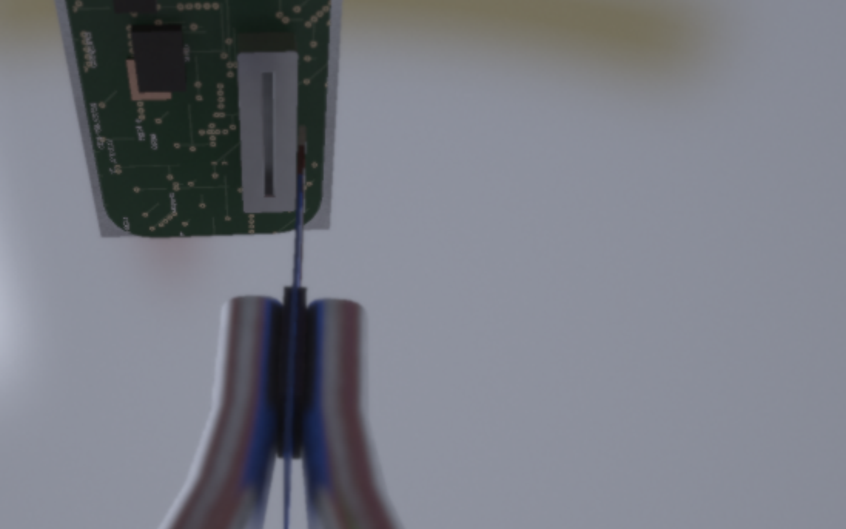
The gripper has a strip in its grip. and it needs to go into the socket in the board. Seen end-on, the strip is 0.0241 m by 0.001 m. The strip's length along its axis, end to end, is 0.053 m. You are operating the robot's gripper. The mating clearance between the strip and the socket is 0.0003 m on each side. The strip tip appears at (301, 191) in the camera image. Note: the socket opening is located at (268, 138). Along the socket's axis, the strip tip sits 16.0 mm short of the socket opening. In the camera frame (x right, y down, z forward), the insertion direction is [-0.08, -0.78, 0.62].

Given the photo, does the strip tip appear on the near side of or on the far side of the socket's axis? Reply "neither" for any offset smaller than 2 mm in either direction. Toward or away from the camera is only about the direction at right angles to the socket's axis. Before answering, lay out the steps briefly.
Tip at (301, 191), socket at (268, 138)
Gap along the axis ≈ 16.0 mm
Pushed straight in, it lands at (294, 122)
Its miss has a component of 14.3 px to the near side
Scale that way ≈ 5.03 px/mm
Offset = 14.3 / 5.03 = 2.8 mm
Final answer: near side
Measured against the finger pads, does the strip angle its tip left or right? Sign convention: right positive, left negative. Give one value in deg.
0
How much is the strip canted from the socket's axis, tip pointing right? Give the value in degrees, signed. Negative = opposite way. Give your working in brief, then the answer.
Tip at (301, 191)
50 mm back along its center line: (287, 483)
If it were straight, that would be at (331, 483)
The difference has a component of 44.1 px left
At about 8.56 px/mm, that's 44.1 / 8.56 = 5.2 mm
Its rear end leans asin(5.2 / 50) = 6° that way, so its tip points right
Final answer: 6
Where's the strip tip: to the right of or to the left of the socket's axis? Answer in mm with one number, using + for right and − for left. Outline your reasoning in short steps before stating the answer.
Tip at (301, 191), socket at (268, 138)
Gap along the axis ≈ 16.0 mm
Pushed straight in, it lands at (294, 122)
Its miss has a component of 26.7 px right
Scale that way ≈ 6.31 px/mm
Offset = 26.7 / 6.31 = 4.2 mm
Final answer: 4.2
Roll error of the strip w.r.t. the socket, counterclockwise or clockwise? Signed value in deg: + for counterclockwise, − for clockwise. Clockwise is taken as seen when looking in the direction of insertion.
0
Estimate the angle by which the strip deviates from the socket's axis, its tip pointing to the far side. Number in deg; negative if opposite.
0
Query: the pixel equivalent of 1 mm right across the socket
6.3
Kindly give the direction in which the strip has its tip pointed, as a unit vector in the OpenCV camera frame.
[0.03, -0.79, 0.62]
